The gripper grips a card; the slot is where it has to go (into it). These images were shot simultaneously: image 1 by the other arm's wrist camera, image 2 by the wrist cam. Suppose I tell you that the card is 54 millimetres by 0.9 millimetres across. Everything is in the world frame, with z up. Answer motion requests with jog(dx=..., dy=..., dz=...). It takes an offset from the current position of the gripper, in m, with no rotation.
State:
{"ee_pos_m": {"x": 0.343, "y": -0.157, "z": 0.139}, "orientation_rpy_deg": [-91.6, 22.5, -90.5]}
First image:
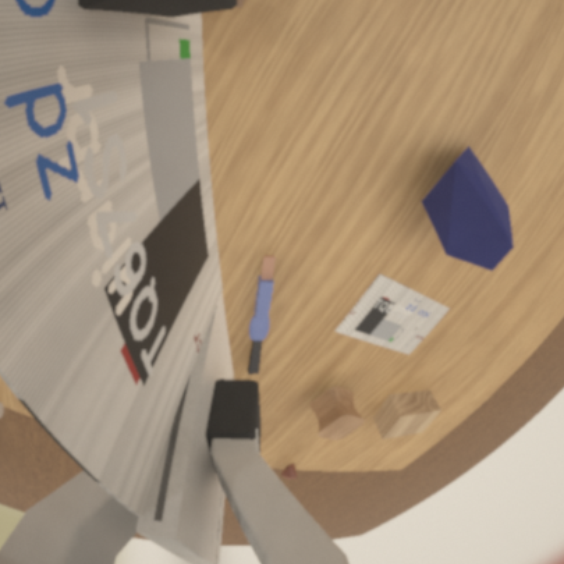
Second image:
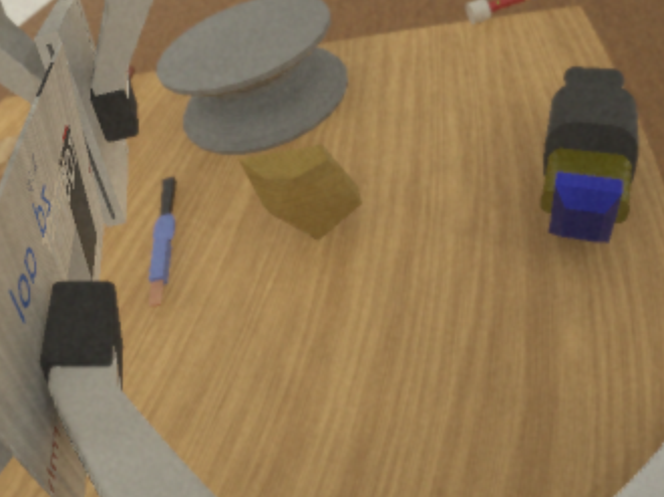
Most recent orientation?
[-91.6, 22.5, -90.5]
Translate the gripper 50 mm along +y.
jog(dx=0.000, dy=0.050, dz=0.000)
